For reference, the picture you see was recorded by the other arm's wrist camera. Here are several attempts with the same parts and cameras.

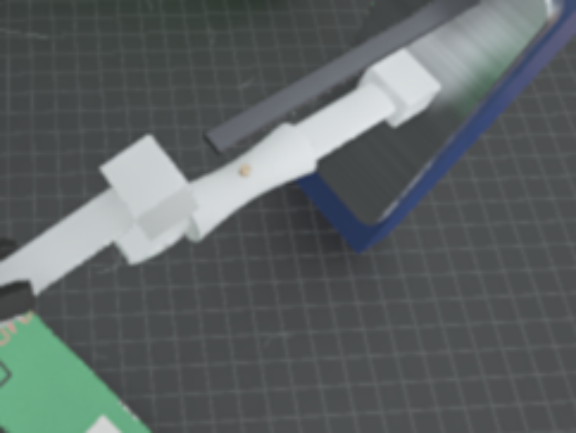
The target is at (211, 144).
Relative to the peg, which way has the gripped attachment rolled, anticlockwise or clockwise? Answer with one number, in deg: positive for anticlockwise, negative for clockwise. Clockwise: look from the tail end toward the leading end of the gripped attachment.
14.2
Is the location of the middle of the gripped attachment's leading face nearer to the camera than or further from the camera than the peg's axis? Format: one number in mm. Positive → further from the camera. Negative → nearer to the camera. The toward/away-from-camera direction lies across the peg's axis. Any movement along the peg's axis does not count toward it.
-1.3
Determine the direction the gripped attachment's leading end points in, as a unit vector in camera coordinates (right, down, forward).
[0.83, -0.56, -0.01]

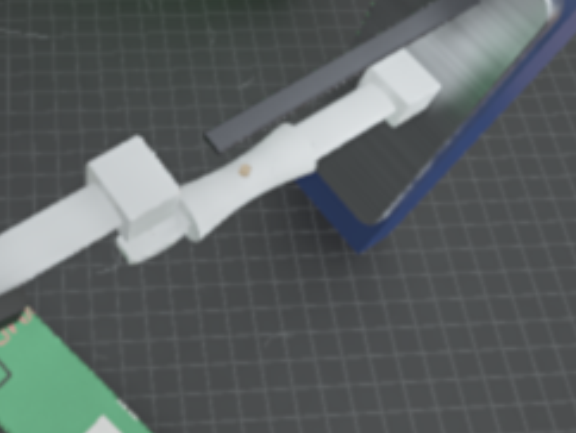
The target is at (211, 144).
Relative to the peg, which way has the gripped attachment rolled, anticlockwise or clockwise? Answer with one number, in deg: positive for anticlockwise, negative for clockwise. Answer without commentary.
0.0
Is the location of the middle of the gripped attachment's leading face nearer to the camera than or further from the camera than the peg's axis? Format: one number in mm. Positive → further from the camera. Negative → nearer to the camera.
0.0
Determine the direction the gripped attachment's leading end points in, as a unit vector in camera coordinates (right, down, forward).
[0.84, -0.47, 0.27]

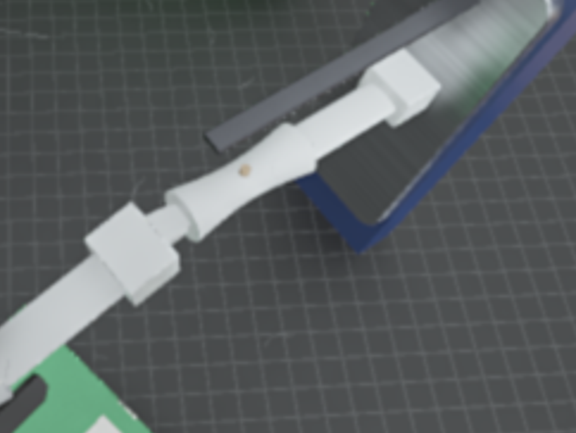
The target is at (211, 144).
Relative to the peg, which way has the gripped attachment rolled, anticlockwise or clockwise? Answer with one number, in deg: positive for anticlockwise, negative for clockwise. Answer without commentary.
-0.1
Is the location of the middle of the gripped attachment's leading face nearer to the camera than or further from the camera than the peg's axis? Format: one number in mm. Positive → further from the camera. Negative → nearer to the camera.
4.0
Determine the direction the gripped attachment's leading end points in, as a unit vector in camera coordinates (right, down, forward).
[0.78, -0.61, 0.14]

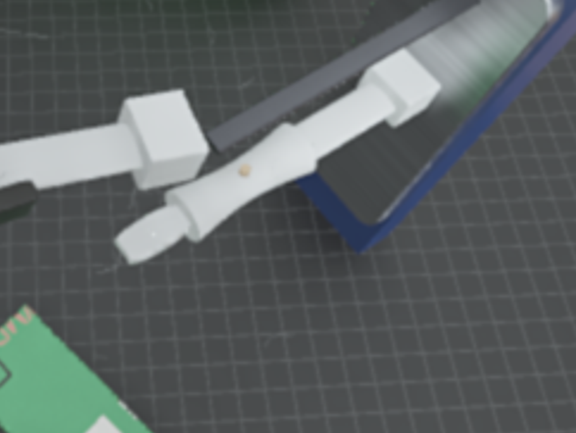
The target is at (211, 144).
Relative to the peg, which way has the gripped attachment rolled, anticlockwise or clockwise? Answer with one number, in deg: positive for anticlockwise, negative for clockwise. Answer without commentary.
0.0
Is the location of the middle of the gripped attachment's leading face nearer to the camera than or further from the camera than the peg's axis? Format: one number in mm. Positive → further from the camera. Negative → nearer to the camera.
-2.5
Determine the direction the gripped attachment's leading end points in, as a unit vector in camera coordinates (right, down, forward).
[0.93, -0.19, 0.30]

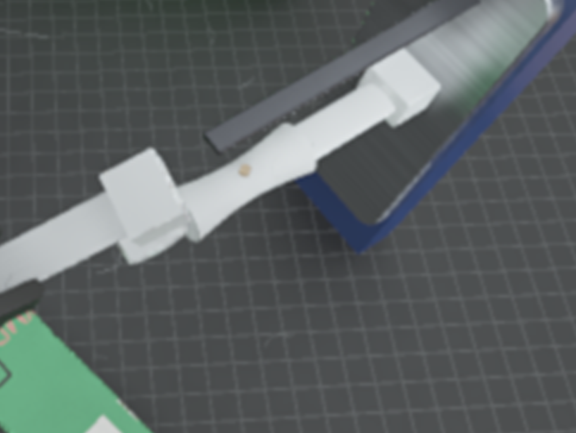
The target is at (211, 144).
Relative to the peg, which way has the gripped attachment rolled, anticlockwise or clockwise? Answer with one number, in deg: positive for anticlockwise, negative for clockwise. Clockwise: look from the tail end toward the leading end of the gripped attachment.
-5.1
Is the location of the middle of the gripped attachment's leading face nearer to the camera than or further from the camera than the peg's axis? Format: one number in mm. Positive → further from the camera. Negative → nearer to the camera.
1.1
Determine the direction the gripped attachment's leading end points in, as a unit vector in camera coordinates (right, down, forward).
[0.88, -0.46, -0.14]

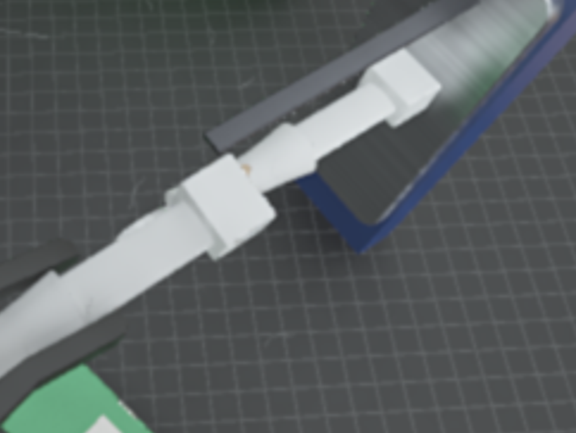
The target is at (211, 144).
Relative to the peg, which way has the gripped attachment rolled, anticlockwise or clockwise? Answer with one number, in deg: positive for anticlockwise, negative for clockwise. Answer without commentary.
-7.7
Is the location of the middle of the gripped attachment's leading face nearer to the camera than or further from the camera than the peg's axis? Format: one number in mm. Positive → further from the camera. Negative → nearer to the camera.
-3.1
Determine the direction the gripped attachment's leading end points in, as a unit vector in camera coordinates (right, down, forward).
[0.83, -0.50, 0.26]

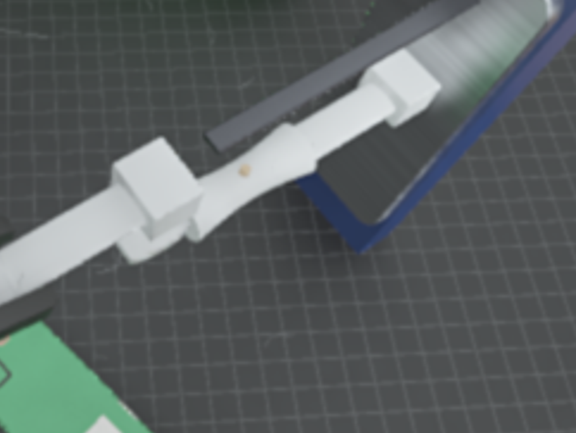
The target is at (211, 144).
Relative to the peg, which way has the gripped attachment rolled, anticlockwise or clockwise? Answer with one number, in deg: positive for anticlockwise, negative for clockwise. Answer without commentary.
0.0
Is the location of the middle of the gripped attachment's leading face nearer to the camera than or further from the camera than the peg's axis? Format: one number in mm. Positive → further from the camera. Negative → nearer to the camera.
2.8
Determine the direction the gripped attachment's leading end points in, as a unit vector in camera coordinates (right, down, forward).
[0.84, -0.47, 0.27]

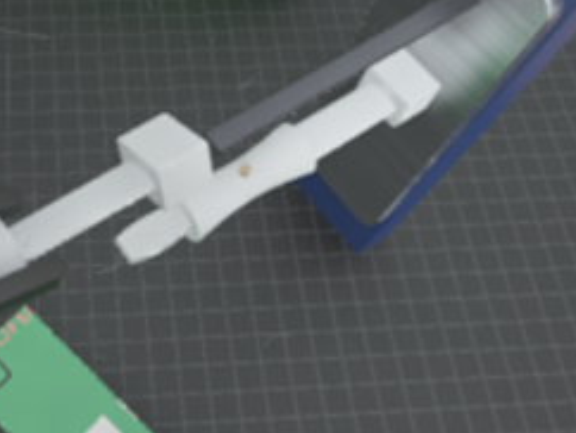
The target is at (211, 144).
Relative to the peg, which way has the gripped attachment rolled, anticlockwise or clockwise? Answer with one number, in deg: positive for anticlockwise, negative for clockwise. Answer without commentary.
26.2
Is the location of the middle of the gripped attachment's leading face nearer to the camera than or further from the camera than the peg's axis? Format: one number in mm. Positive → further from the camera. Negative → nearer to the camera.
0.8
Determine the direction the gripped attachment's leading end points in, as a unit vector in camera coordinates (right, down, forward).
[0.84, -0.47, 0.27]
